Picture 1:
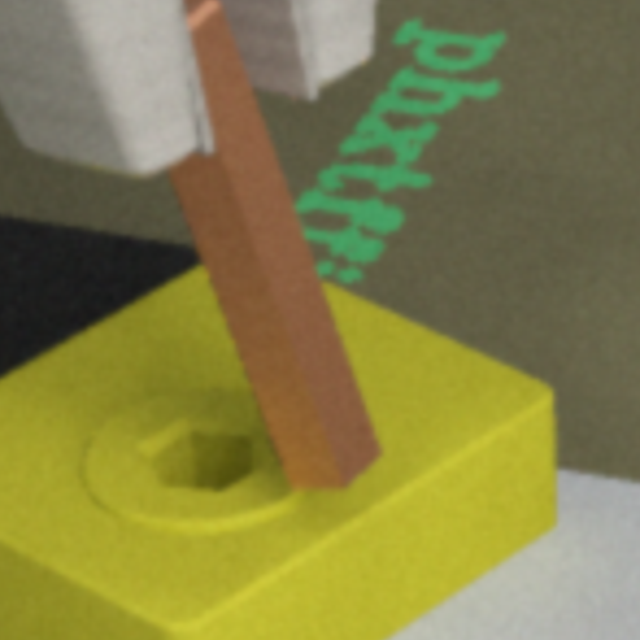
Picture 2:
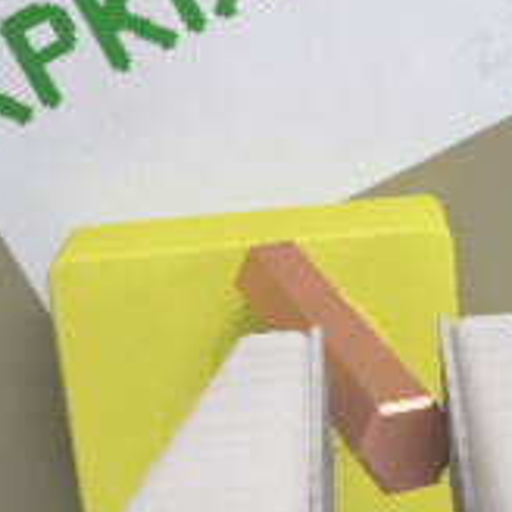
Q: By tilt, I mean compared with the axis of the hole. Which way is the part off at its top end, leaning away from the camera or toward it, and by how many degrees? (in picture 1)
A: Toward the camera, 9.2°

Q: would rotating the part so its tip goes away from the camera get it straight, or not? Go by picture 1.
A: no

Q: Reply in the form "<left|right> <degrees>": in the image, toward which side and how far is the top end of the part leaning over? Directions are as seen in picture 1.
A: left 11.9

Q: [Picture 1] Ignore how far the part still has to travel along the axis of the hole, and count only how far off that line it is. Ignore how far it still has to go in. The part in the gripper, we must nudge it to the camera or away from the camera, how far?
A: Away from the camera, 9 mm.

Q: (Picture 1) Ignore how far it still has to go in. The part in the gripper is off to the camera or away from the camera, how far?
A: To the camera, 9 mm.

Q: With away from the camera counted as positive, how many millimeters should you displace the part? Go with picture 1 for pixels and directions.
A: 9 mm

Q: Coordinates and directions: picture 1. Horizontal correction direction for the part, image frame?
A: left

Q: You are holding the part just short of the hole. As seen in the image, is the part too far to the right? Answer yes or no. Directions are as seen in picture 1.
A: Yes

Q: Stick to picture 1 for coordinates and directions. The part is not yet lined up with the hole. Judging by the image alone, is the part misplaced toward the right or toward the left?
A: Toward the right
